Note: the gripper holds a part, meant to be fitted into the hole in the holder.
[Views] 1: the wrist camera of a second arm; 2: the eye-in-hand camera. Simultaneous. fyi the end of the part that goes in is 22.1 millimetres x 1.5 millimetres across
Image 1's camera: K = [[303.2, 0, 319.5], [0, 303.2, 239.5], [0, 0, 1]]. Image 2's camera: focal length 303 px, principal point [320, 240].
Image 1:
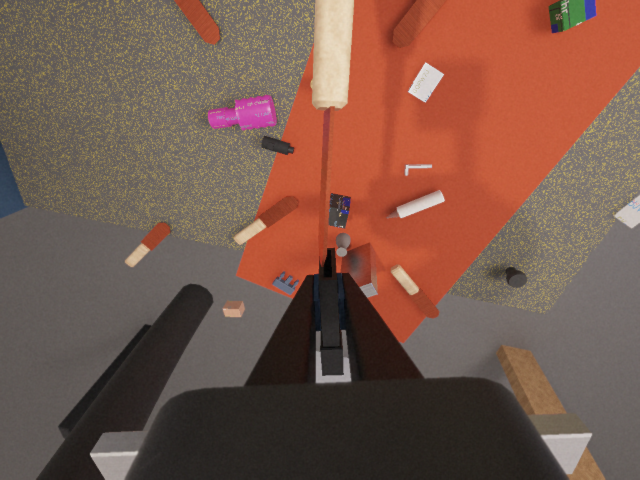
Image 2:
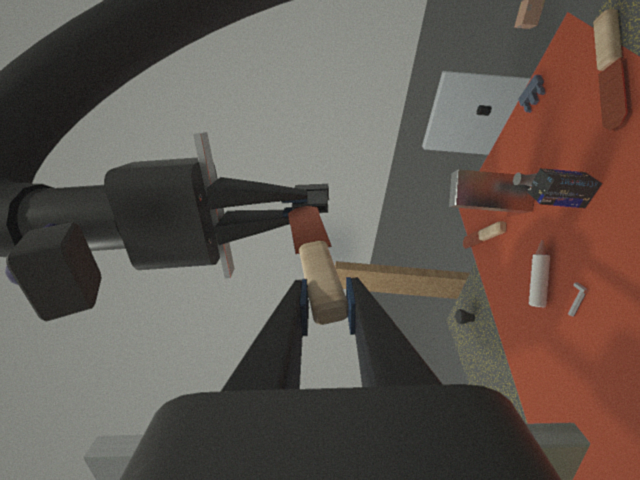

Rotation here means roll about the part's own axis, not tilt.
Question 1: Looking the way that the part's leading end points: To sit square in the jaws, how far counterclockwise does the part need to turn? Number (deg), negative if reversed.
-6
